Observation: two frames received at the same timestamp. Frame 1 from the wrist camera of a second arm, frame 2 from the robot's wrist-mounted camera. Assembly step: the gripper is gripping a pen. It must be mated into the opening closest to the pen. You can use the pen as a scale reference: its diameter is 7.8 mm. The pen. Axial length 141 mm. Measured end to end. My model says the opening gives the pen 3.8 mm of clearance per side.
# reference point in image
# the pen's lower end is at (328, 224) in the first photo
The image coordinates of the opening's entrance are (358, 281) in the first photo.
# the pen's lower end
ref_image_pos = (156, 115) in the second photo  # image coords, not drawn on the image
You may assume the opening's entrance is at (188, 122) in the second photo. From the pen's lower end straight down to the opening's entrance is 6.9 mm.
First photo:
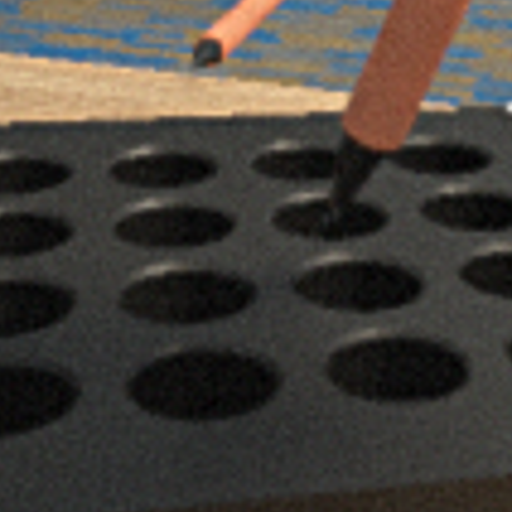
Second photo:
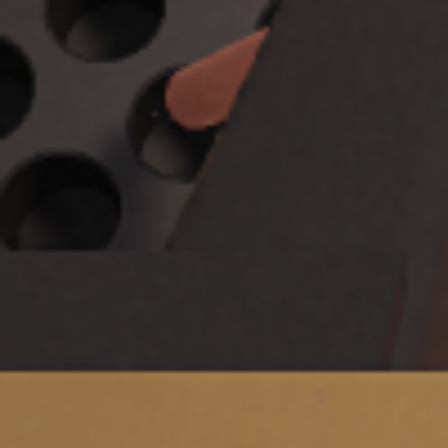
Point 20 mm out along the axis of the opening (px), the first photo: (364, 125)
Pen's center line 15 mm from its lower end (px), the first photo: (374, 125)
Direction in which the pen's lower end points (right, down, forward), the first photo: [-0.38, 0.81, 0.44]
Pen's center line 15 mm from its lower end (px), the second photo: (196, 97)
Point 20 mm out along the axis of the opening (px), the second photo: (183, 87)
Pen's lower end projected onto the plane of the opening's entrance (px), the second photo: (158, 127)
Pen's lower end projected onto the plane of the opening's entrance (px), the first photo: (326, 276)
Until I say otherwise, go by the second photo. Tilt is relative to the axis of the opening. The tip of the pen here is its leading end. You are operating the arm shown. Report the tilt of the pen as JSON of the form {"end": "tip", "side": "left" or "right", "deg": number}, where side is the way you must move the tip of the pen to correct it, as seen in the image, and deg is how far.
{"end": "tip", "side": "right", "deg": 23}
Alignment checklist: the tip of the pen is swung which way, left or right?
left
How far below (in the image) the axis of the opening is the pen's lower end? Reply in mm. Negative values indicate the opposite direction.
0.8
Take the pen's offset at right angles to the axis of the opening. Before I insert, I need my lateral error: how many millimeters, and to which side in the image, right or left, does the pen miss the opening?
4.0 mm, left
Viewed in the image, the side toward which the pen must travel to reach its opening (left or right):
Right
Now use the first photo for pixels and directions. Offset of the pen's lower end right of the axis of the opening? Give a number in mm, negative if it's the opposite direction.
-3.9
